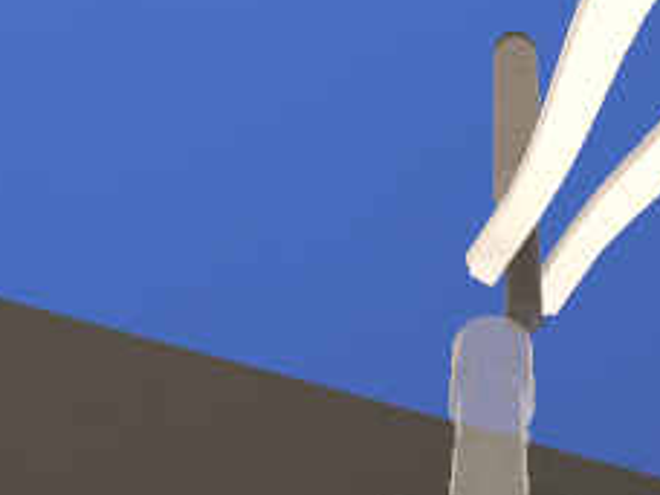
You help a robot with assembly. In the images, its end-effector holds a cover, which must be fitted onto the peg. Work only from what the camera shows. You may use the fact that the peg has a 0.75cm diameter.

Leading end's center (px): (492, 349)
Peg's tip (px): (524, 322)
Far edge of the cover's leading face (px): (493, 383)
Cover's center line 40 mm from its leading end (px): (489, 467)
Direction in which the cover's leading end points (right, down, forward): [0.03, -0.49, 0.87]
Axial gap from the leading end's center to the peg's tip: 6.6 mm
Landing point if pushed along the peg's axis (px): (492, 329)
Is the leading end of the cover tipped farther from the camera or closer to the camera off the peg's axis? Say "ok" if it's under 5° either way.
Farther
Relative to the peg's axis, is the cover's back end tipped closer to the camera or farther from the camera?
Closer
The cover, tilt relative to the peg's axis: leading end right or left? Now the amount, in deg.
0°
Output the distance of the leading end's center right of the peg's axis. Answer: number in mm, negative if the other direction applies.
-6.4
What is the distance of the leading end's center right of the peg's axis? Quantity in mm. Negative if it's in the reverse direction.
-6.4
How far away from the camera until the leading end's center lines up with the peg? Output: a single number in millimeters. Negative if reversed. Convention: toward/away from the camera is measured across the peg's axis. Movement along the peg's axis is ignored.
-1.7
